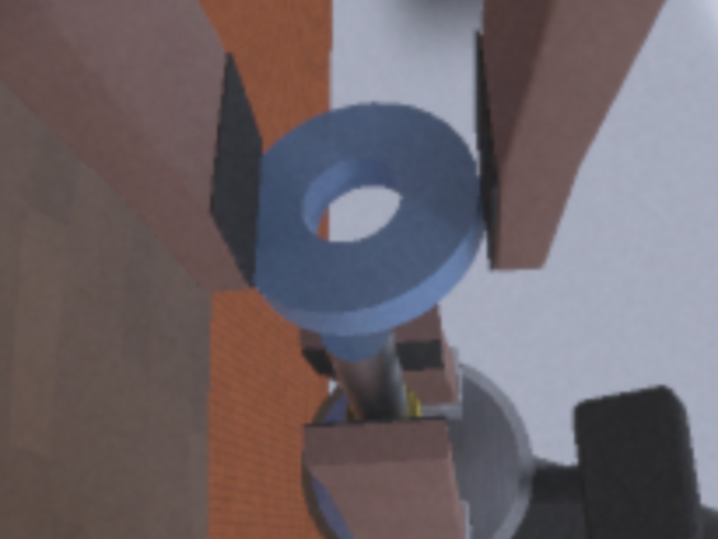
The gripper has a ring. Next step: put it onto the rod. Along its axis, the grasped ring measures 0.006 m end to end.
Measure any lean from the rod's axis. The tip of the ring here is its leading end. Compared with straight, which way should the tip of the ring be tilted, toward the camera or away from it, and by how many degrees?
Away from the camera, 5°

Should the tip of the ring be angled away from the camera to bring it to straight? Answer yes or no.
yes

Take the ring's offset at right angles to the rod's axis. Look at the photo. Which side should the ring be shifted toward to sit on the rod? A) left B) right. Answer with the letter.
A

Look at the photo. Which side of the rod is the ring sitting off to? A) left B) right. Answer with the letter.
B

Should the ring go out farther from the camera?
No

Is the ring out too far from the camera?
Yes

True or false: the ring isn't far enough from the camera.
False

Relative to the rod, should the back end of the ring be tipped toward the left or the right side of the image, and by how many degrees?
Toward the right side, 8 degrees

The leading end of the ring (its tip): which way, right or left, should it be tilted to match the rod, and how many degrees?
Left, 8°

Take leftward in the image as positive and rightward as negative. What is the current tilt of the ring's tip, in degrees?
-8°
